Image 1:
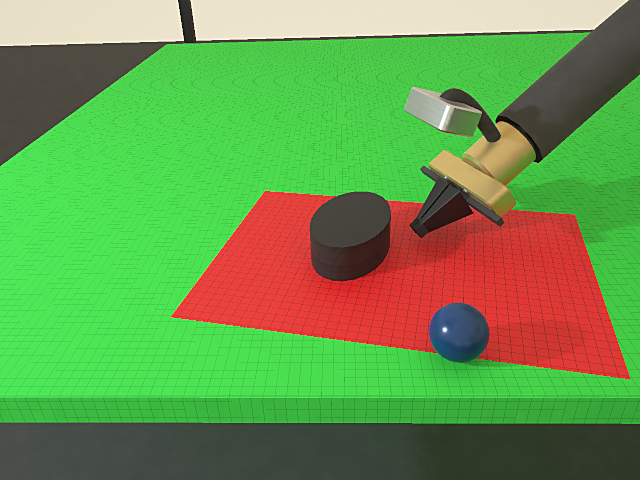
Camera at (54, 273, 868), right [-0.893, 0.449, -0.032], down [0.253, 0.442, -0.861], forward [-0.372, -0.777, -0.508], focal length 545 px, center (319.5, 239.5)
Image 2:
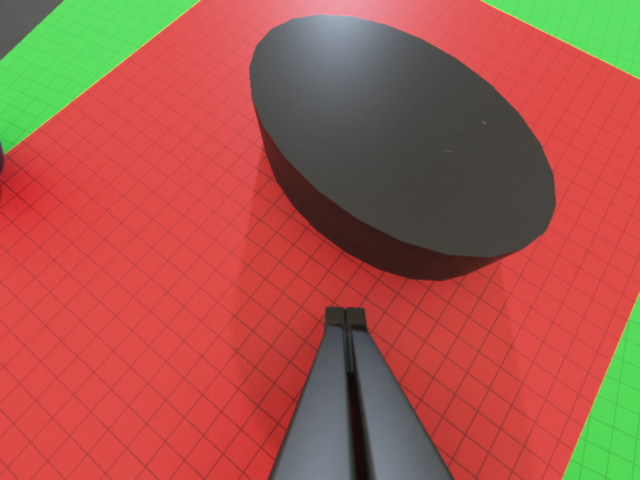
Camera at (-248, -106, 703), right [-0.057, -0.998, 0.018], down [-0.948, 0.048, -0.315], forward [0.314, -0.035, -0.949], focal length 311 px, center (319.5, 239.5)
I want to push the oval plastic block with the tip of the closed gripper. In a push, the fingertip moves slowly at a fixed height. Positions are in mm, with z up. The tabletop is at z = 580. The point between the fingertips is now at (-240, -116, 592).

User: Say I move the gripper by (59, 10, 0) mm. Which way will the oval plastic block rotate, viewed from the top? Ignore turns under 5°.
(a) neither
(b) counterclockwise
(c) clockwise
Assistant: c
